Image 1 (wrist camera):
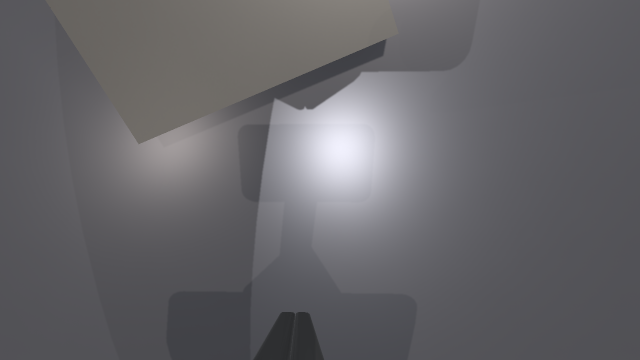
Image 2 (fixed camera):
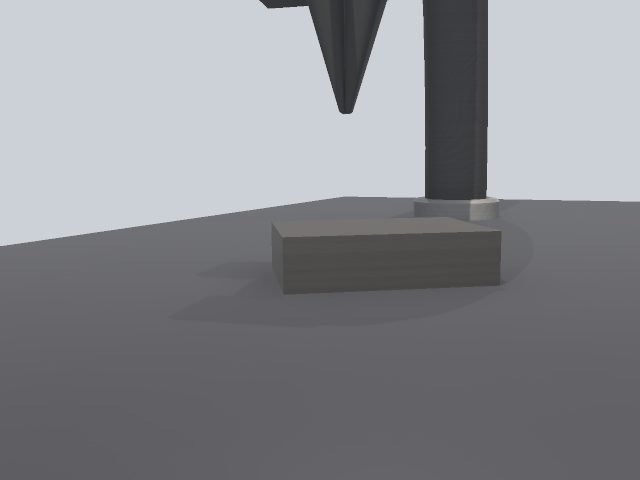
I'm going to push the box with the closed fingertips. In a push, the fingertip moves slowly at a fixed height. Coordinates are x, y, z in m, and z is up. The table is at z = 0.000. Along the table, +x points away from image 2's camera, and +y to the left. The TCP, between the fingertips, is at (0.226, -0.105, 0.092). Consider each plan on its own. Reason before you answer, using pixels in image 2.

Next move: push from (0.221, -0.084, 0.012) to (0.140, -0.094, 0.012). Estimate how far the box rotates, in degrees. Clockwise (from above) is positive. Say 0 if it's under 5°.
Center of mass: (375, 250)
Path: (315, 235) to (332, 253)
Looking along the push, its line passes 0.023 m right of the center of mass.
Pushing on the right turns it counterclockwise.
Answer: -26

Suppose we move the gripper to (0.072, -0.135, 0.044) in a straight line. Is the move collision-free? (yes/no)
Path of the gripper's tip: (345, 113) to (431, 203)
Height above the table: 0.092 m to 0.044 m
Nothing is in the way.
Answer: yes
